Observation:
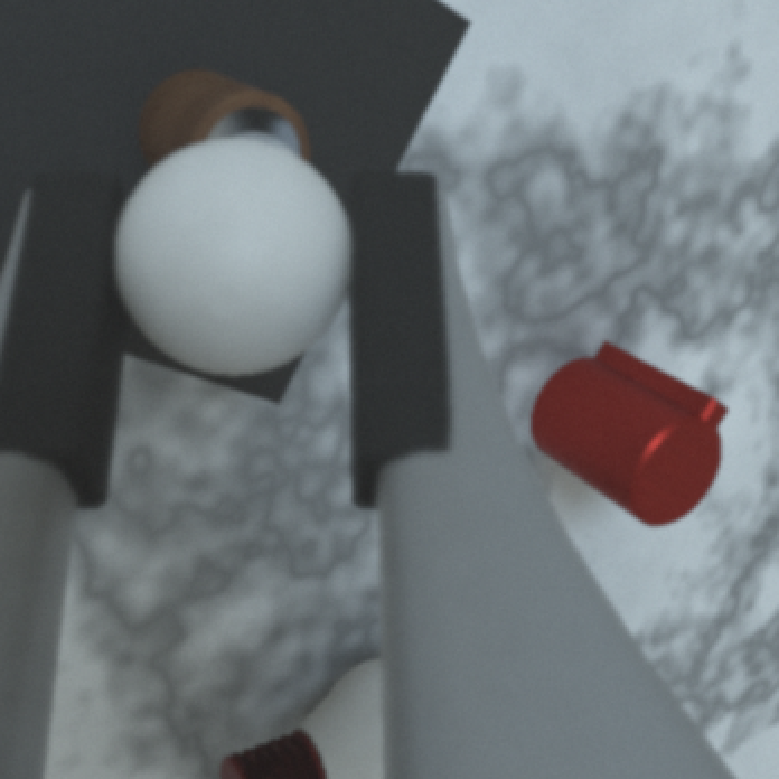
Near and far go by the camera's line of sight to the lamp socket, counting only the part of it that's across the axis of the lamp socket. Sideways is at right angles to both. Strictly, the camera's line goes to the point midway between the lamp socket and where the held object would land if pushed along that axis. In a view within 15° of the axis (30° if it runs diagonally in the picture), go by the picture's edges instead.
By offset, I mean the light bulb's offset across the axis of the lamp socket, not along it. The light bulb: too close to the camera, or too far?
Too close
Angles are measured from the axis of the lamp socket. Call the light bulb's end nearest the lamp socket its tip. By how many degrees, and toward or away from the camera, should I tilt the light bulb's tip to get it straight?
24 degrees, toward the camera.
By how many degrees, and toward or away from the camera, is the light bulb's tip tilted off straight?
24 degrees, away from the camera.
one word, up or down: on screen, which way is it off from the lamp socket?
down
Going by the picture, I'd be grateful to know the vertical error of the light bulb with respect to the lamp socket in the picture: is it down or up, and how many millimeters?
Down, 2.2 mm
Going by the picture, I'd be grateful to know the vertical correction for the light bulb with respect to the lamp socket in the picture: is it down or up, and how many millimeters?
Up, 2.2 mm
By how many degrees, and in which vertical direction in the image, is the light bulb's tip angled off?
15° up
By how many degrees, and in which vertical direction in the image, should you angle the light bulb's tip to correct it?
15° down
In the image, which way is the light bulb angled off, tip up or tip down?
Tip up
